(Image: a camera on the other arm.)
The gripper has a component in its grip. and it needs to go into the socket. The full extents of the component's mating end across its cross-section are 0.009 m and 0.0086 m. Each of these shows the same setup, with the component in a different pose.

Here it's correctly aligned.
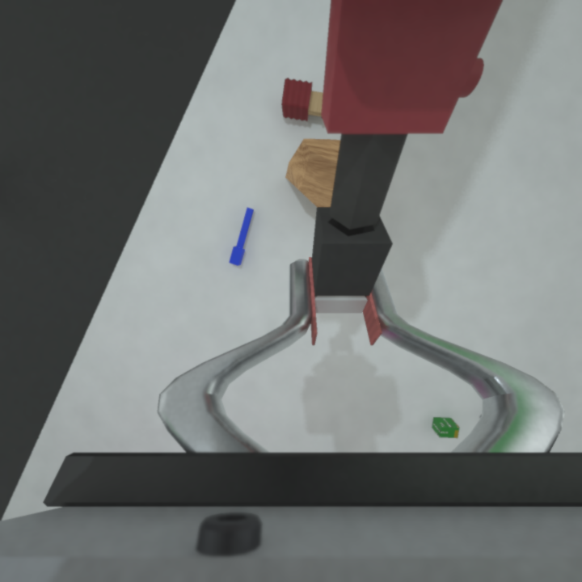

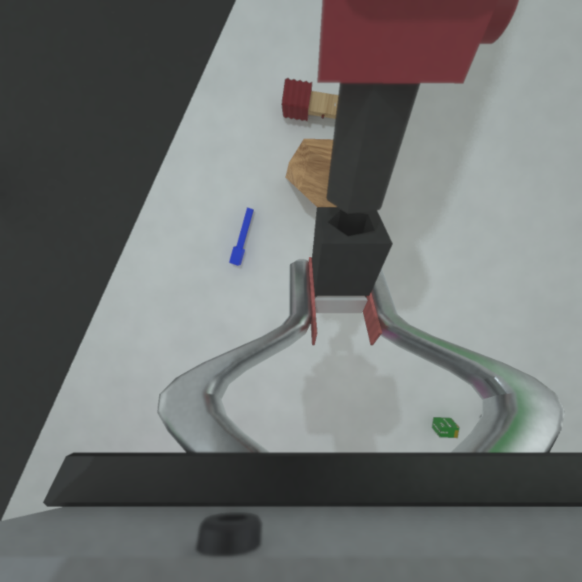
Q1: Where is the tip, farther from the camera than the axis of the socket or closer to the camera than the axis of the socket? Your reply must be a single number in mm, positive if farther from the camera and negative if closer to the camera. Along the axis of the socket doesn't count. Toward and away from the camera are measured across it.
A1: -4
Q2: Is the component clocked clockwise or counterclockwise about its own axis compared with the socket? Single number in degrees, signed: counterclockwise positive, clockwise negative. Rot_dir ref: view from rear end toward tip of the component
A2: -6
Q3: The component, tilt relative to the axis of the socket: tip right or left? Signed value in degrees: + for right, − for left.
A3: 1
